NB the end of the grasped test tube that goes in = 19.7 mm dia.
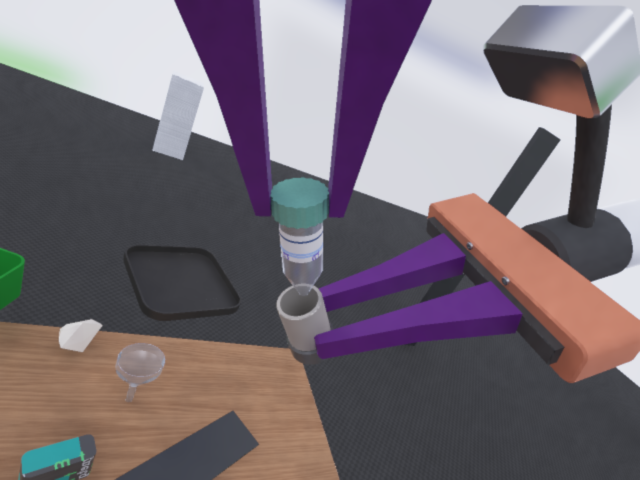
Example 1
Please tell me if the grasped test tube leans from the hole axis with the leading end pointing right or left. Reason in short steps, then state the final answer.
Leading end at (303, 292)
50 mm back along its center line: (300, 214)
If it were straight, that would be at (280, 216)
The difference has a component of 19.6 px right
At about 2.29 px/mm, that's 19.6 / 2.29 = 8.6 mm
Its back end leans asin(8.6 / 50) = 10° that way, so its leading end points left
Answer: Left
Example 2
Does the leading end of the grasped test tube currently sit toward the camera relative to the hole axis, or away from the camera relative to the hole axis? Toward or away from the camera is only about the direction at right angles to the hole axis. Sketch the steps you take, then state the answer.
Leading end at (303, 292), hole at (299, 300)
Gap along the axis ≈ 1.3 mm
Pushed straight in, it lands at (304, 294)
Its miss has a component of 4.4 px away from the camera
Scale that way ≈ 1.4 px/mm
Offset = 4.4 / 1.4 = 3.1 mm
Answer: Away
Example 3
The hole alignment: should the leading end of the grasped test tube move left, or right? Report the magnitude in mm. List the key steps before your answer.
Leading end at (303, 292), hole at (299, 300)
Gap along the axis ≈ 1.3 mm
Pushed straight in, it lands at (304, 294)
Its miss has a component of 6.9 px right
Scale that way ≈ 1.91 px/mm
Offset = 6.9 / 1.91 = 3.6 mm
Answer: Left, 3.6 mm
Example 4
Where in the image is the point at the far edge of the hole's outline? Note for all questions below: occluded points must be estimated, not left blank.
(295, 287)
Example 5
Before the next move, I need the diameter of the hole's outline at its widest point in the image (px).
39 px
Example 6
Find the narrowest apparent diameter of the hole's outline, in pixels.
29 px
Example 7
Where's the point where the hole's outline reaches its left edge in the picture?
(280, 306)
